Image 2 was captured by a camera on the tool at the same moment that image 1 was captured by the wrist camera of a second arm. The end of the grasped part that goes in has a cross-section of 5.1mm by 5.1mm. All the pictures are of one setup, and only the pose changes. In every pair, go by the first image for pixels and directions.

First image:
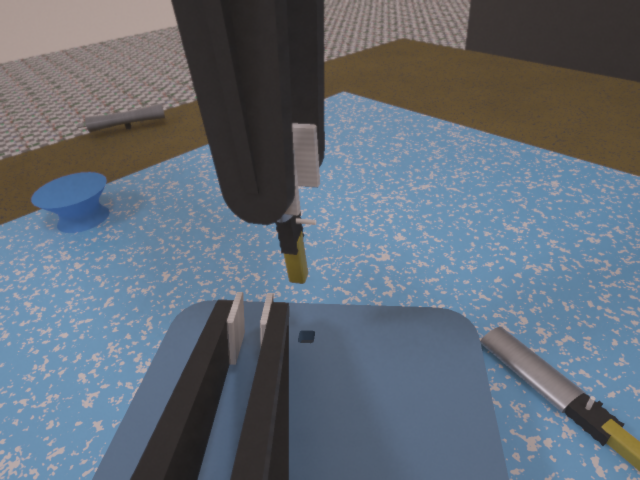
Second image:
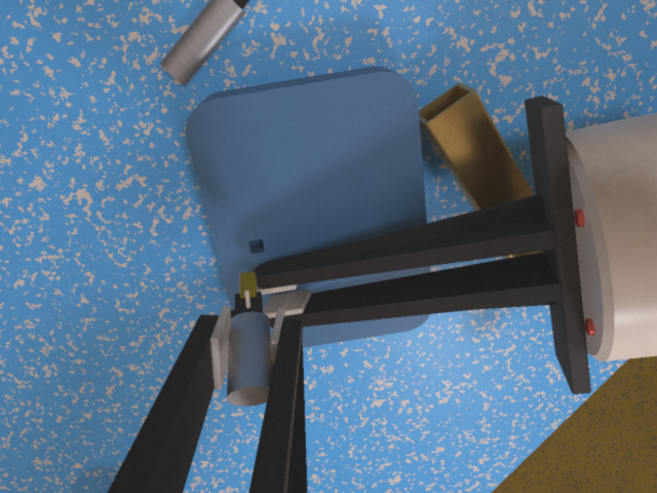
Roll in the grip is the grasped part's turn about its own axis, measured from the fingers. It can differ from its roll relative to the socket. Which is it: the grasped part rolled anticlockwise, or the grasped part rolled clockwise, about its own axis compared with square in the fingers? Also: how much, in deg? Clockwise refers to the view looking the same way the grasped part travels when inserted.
4° anticlockwise
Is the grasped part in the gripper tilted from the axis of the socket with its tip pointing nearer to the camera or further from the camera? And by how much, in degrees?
5° further
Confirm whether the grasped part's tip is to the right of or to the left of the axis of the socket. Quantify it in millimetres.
0 mm
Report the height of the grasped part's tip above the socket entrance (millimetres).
25

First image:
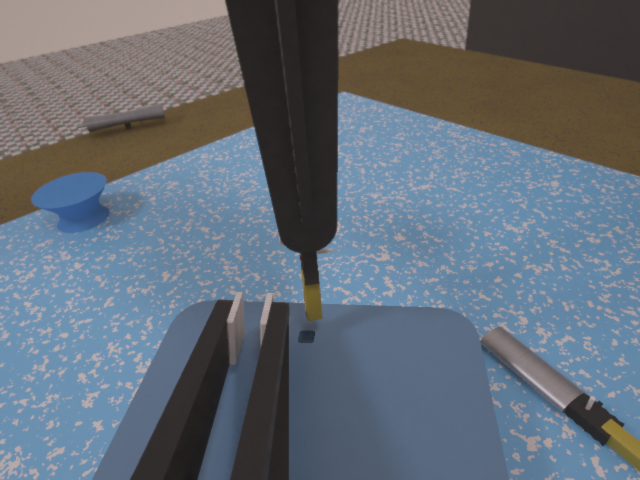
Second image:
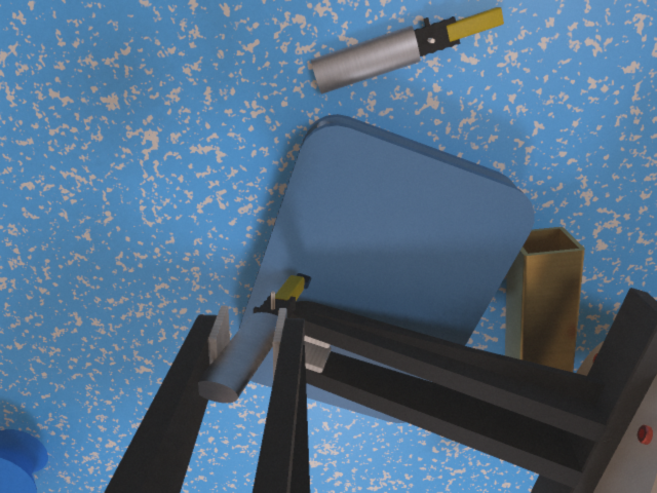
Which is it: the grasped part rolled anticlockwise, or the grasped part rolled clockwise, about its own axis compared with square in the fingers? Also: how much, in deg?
0°
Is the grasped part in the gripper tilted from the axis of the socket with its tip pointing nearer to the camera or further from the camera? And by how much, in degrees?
14° nearer
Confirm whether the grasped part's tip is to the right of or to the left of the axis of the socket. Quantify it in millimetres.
3 mm right
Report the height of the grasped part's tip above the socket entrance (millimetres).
7

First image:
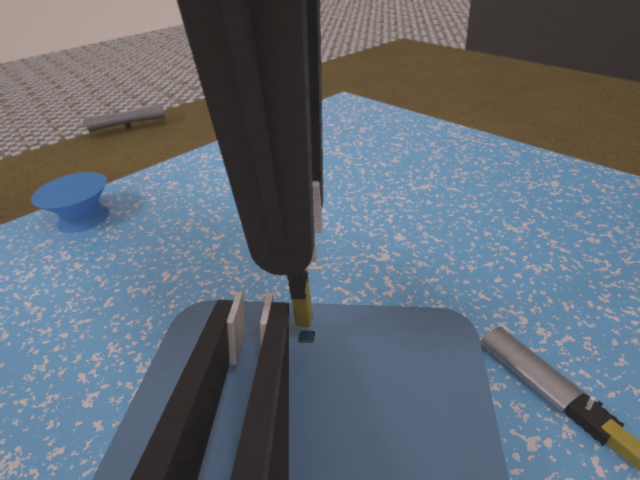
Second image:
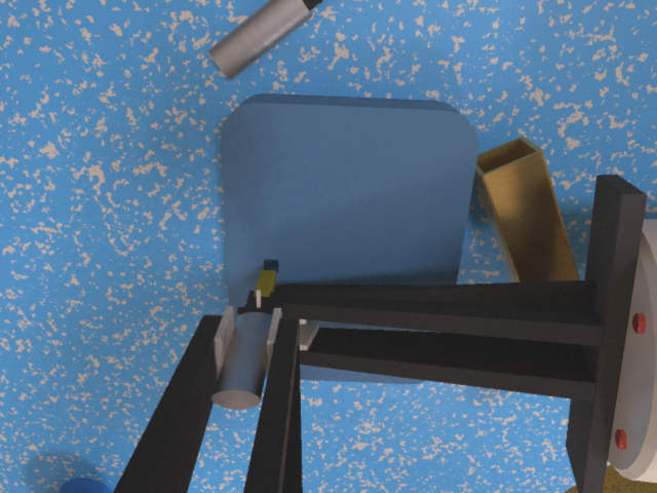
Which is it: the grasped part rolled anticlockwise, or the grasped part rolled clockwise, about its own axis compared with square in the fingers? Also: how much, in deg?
0°
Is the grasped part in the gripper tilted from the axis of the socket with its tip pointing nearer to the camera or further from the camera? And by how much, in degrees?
0°
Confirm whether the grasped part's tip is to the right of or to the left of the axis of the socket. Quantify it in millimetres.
0 mm
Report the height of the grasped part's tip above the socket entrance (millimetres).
7
